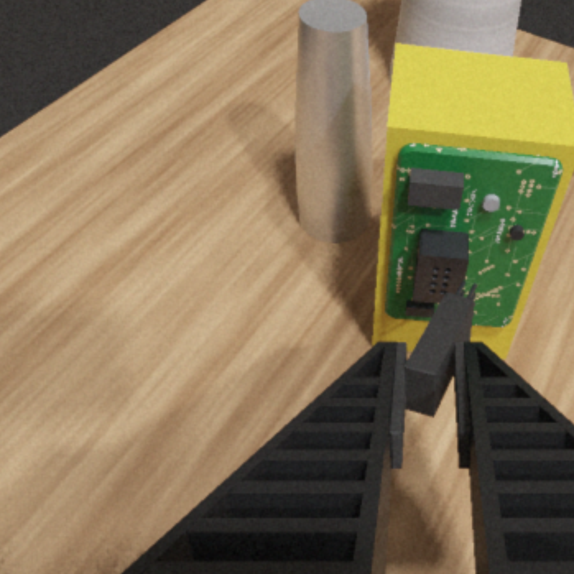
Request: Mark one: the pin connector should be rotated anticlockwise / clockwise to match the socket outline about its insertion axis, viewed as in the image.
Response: clockwise
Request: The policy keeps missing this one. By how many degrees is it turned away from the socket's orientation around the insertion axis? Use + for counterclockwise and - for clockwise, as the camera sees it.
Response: 7°
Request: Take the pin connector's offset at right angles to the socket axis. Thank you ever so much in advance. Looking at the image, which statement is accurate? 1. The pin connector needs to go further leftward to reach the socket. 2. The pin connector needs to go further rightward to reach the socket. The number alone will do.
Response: 1
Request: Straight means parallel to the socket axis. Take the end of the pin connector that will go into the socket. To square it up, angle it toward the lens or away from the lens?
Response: Toward the lens
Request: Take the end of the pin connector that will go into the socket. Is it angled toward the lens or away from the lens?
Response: Away from the lens
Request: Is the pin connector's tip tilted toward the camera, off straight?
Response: No.
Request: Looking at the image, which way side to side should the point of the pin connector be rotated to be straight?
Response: Left
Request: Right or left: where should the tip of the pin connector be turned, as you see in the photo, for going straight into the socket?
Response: left
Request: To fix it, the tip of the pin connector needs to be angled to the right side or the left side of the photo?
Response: It needs to be angled to the left side.
